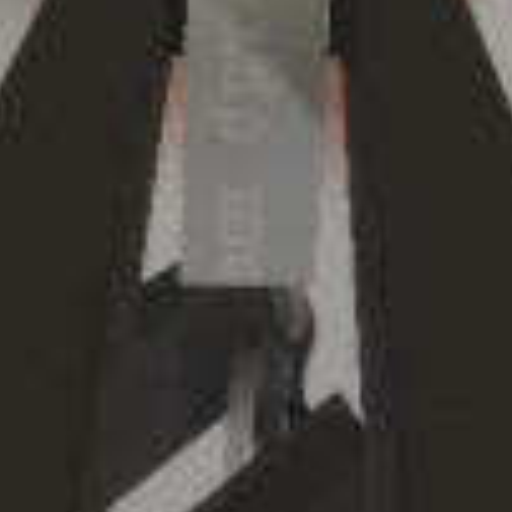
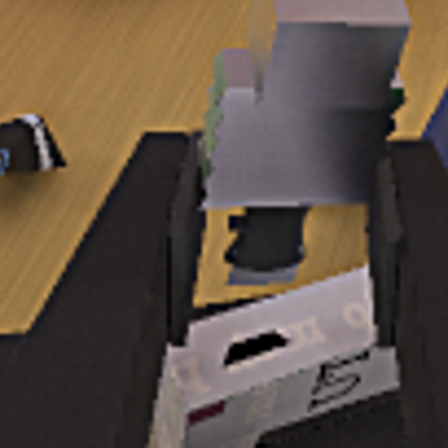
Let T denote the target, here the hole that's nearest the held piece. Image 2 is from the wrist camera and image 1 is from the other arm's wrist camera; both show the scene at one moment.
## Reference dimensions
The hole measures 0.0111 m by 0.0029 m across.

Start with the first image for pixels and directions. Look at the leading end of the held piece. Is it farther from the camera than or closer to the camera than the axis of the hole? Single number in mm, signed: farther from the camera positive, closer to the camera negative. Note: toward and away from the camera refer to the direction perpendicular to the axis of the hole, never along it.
1.4
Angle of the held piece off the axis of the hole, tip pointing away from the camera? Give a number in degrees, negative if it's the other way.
-1
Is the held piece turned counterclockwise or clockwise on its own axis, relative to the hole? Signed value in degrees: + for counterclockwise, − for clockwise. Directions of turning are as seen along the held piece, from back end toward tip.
-15
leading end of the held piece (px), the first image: [289, 265]
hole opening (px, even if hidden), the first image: [247, 194]
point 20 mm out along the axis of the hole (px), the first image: [240, 364]
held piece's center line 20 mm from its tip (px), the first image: [280, 424]
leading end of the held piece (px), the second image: [259, 278]
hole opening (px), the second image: [255, 346]
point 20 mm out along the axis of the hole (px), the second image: [274, 263]
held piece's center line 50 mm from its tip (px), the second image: [326, 16]
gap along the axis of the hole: 9.3 mm
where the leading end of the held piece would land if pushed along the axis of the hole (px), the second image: [250, 316]
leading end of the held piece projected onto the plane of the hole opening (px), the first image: [293, 186]
